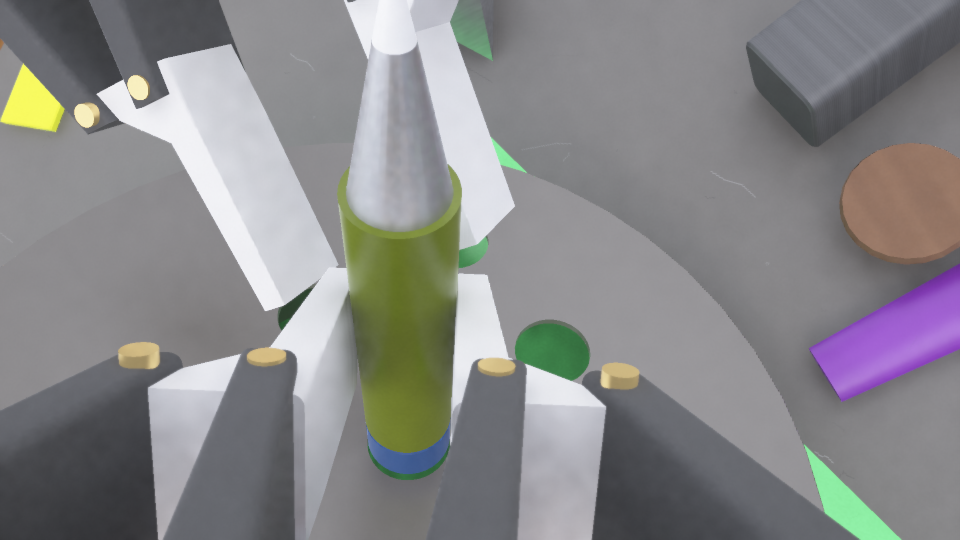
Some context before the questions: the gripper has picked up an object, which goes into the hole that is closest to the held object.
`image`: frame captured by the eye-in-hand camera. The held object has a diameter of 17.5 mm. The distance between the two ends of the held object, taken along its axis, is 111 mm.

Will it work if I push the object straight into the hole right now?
Yes. It's lined up and straight, so slide it straight in.
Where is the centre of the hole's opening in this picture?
(409, 441)
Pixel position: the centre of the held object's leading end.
(409, 437)
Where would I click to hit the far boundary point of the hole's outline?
(407, 404)
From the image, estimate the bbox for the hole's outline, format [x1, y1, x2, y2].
[367, 404, 450, 480]
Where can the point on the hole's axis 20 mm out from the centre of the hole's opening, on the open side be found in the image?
(407, 396)
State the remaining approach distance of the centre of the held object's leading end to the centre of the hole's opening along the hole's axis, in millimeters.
1.4 mm
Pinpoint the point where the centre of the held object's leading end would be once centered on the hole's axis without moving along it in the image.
(408, 438)
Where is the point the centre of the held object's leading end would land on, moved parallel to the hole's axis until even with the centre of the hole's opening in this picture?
(409, 440)
